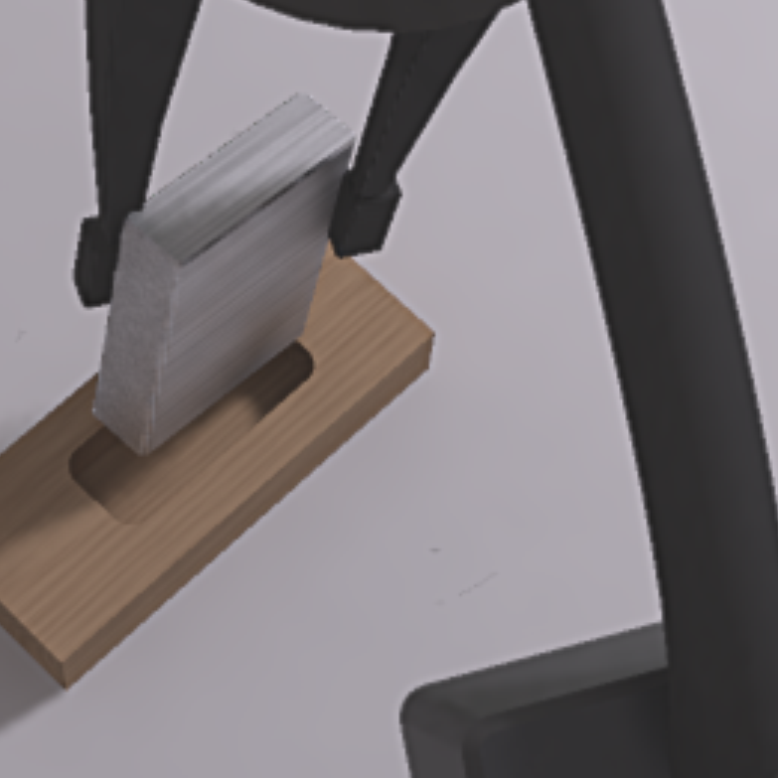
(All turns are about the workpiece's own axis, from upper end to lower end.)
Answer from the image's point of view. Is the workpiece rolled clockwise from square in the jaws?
No
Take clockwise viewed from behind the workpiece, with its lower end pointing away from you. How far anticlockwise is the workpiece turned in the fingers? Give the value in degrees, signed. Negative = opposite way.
27
